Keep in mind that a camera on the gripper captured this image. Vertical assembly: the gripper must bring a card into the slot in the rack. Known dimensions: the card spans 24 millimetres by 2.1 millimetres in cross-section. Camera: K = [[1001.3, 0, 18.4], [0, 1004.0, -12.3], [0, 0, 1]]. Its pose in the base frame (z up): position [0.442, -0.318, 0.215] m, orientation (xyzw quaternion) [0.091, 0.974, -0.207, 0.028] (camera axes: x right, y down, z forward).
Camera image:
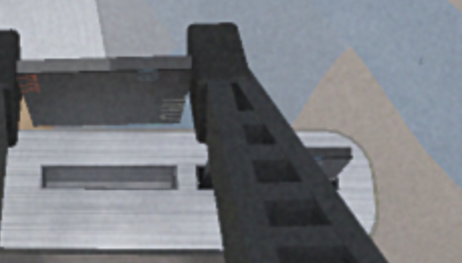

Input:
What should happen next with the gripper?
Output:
Swing the card's upper end 3° toward the top of the picture, pivoting on its lower end. Shift the card 2 mm toward the bottom of the picture. Then slide it straight in.
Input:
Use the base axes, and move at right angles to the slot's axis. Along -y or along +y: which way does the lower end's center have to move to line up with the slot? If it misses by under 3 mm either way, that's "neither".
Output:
neither
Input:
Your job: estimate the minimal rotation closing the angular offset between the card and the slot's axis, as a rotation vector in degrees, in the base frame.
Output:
[3, -1, 0]
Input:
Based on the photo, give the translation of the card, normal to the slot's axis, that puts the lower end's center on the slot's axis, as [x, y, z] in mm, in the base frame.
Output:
[0.3, 2.0, 0.0]
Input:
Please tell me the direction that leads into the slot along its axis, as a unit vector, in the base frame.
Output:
[0.00, 0.00, -1.00]
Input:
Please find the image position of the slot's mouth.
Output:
[108, 177]
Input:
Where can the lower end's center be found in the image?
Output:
[106, 119]
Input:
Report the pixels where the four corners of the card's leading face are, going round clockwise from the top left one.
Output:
[33, 114], [179, 111], [179, 124], [33, 127]
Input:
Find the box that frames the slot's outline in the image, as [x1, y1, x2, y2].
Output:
[42, 167, 175, 187]
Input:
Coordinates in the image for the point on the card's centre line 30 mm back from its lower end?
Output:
[103, 68]
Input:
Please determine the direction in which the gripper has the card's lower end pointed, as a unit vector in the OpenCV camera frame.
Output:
[0.09, 0.35, 0.93]
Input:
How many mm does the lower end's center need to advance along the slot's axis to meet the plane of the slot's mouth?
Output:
Can't tell exactly from nearly end-on: about 18 to 39 mm. A look from the side would settle it.
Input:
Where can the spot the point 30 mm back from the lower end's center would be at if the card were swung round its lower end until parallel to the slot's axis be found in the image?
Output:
[103, 58]
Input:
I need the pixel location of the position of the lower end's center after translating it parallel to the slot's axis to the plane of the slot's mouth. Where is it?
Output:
[108, 167]
